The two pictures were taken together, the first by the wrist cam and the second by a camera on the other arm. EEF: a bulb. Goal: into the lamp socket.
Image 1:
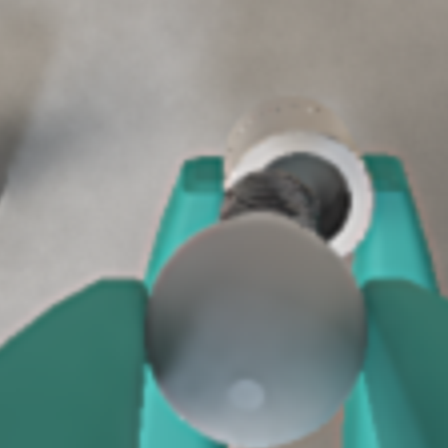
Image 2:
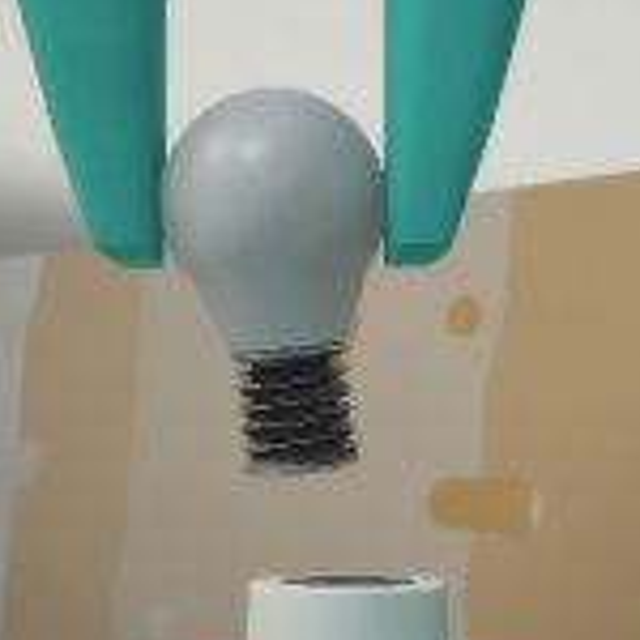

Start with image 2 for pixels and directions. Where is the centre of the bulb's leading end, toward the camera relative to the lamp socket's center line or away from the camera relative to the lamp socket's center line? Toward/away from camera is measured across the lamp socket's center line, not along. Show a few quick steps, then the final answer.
Image 2: leading end at (302, 466), lamp socket at (347, 581)
Image 1: leading end at (270, 212), lamp socket at (300, 202)
Let g be the gap along the axis, d the offset away from image 2's camera, and s the offset to the right in image 2
s ≈ -5.2 mm
In image 2 it looks 13.0 mm out along the axis: 1.0 g + 0.08 d = 13.0
In image 1 it looks 0.4 mm out along the axis: 0.31 g - 0.92 d + 0.24 s = 0.4
Solving: g = 12.8 mm, d = 2.5 mm
So: Away

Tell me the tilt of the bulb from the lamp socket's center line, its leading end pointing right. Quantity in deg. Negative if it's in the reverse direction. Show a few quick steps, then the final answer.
Leading end at (302, 466)
30 mm back along its center line: (273, 203)
If it were straight, that would be at (301, 207)
The difference has a component of 27.3 px left
At about 8.76 px/mm, that's 27.3 / 8.76 = 3.1 mm
Its back end leans asin(3.1 / 30) = 6° that way, so its leading end points right
So: 6

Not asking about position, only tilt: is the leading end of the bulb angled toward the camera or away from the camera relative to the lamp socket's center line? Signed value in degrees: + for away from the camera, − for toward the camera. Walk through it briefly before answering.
If it were straight, the bulb would be seen about 91° from end-on
It's seen about 82° from end-on
Its back end leans 91 - 82 = 9° toward the camera, so its leading end points away from the camera
So: 9

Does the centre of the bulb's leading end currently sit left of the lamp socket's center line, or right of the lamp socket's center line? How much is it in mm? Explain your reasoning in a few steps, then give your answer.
Leading end at (302, 466), lamp socket at (347, 581)
Gap along the axis ≈ 12.9 mm
Pushed straight in, it lands at (302, 579)
Its miss has a component of 45.5 px left
Scale that way ≈ 8.83 px/mm
Offset = 45.5 / 8.83 = 5.2 mm
So: Left, 5.2 mm
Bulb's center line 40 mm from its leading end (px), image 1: (248, 380)
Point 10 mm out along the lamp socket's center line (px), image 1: (305, 223)
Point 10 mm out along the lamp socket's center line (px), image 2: (347, 492)
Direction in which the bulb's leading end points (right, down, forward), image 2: [0.11, 0.99, 0.10]
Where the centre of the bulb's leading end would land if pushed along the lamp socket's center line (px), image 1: (265, 185)

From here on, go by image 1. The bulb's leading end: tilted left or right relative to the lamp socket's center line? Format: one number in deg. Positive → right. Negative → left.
8

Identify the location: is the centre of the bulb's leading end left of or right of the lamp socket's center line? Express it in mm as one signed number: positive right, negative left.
-4.5

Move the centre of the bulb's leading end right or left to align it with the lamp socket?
Right
